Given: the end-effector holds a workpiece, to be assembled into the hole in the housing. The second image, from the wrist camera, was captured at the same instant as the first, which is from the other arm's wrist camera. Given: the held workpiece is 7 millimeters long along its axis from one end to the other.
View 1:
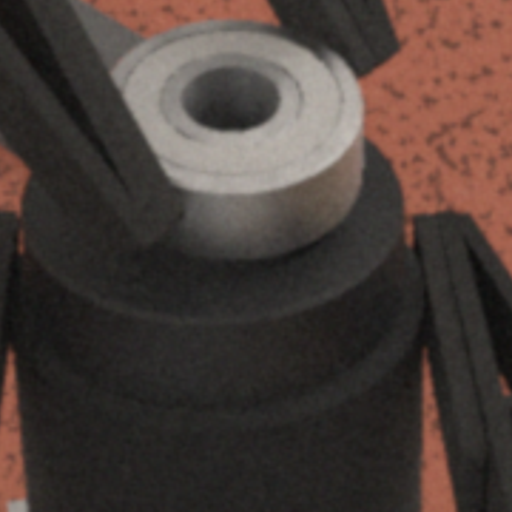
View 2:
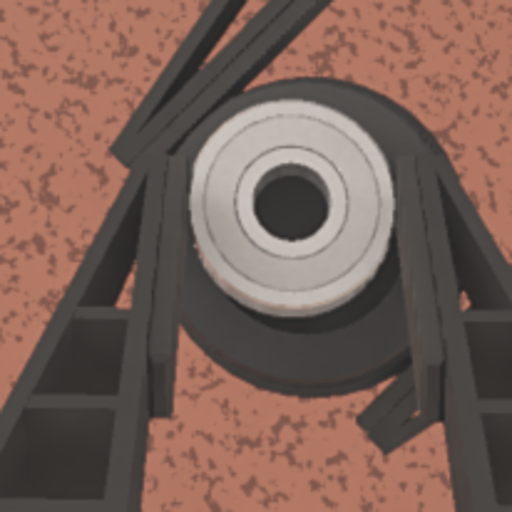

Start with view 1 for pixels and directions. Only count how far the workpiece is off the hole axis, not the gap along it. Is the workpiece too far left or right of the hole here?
right

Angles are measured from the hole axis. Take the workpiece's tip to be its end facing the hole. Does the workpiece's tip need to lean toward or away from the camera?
It needs to lean toward the camera.

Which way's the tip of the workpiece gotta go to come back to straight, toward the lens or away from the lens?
Toward
